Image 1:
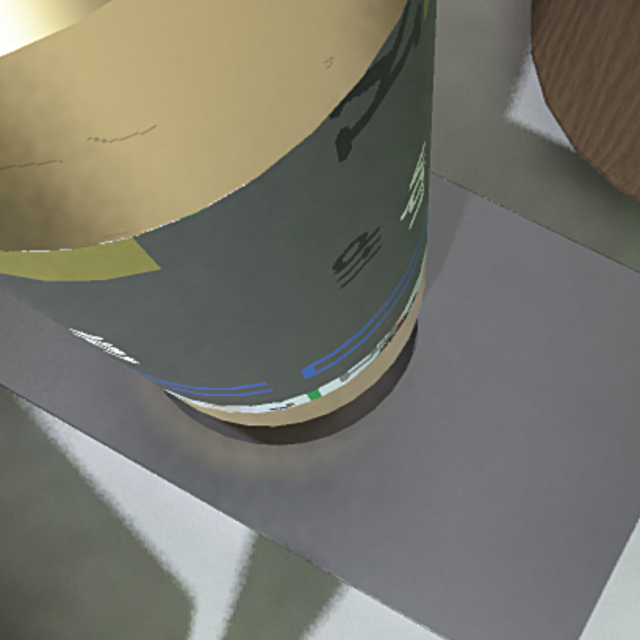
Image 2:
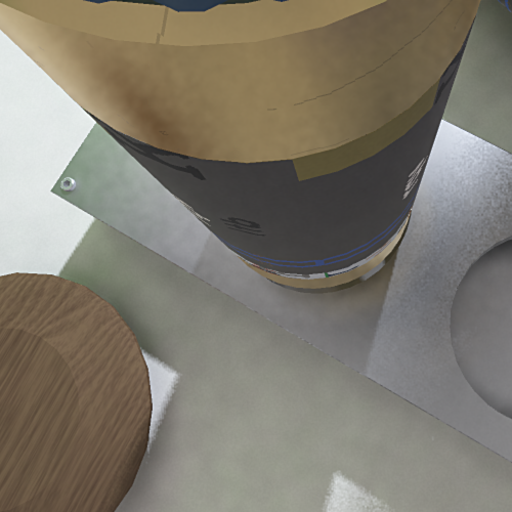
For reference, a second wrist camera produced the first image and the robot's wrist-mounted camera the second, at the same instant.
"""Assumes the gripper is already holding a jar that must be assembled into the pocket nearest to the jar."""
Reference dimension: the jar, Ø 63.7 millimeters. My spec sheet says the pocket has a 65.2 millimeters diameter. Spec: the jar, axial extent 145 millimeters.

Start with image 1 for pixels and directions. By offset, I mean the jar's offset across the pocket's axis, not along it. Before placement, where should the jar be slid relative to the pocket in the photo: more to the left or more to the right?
It should be slid more to the right.
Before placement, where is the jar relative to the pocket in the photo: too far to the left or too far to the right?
It's too far to the left.
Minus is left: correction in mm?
1.0 mm
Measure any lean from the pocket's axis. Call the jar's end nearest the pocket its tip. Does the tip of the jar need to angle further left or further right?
Further left
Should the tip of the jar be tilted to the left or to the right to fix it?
The tip should be tilted to the left.
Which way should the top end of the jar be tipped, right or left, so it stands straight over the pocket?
It should be tipped right.
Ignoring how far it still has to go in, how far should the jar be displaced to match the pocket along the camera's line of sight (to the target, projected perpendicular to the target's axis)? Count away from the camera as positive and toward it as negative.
-1.3 mm
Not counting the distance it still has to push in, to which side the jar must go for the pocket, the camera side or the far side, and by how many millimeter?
To the camera side, 1.3 mm.
